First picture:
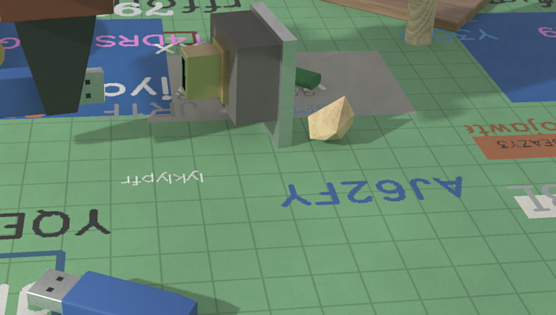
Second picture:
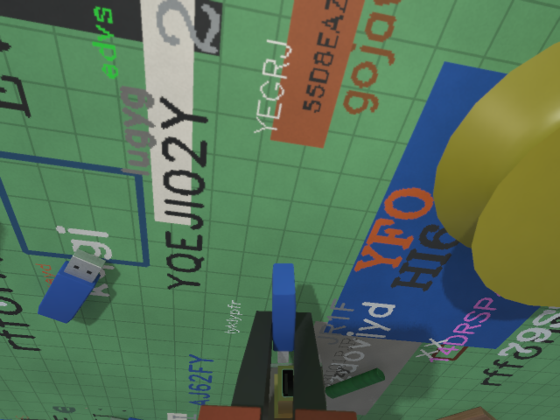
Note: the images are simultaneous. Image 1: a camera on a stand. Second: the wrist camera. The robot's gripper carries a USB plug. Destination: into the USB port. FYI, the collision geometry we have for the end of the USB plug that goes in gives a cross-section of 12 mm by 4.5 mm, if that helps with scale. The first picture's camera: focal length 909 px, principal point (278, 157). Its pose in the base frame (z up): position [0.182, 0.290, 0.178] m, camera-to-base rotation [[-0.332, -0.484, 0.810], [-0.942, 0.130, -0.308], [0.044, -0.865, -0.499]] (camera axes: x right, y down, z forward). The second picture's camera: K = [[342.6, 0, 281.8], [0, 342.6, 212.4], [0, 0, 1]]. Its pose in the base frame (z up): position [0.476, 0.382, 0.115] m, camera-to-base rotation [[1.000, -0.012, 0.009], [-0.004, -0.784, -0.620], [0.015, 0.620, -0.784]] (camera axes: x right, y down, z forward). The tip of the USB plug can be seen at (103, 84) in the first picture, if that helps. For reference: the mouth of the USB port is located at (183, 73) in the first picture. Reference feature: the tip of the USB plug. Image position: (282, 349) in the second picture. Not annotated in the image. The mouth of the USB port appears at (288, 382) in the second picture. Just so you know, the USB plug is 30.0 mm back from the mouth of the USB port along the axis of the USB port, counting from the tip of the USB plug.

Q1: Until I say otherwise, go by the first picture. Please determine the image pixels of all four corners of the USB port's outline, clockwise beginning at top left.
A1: (181, 55), (185, 60), (185, 92), (182, 86)

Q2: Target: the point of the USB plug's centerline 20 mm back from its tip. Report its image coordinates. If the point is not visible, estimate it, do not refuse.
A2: (45, 89)

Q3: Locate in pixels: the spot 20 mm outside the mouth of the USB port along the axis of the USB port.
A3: (129, 79)

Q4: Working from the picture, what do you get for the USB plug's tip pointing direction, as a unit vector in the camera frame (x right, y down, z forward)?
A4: [0.94, -0.11, 0.31]

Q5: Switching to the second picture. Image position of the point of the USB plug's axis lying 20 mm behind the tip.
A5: (283, 322)

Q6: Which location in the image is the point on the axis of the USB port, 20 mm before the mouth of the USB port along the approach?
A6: (288, 361)

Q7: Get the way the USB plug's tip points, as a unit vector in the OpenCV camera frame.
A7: [0.00, 0.77, 0.63]

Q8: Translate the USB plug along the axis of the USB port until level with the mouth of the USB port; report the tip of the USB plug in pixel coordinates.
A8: (283, 383)

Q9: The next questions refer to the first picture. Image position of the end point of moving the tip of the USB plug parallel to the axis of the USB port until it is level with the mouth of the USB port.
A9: (185, 76)

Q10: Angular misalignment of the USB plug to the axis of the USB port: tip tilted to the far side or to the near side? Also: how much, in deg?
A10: 0 deg

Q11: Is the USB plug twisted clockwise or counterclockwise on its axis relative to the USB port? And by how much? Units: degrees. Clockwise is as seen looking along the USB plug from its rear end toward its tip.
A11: 0 deg

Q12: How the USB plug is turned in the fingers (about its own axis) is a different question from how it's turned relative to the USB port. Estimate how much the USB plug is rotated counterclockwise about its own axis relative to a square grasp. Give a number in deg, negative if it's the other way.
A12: +3

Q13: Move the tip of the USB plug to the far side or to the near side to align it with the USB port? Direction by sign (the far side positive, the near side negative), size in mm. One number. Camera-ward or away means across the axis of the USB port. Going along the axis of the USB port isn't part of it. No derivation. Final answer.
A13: +2

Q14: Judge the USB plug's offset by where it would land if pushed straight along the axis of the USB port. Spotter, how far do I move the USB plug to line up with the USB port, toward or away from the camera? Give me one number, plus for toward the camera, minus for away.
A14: -2 mm
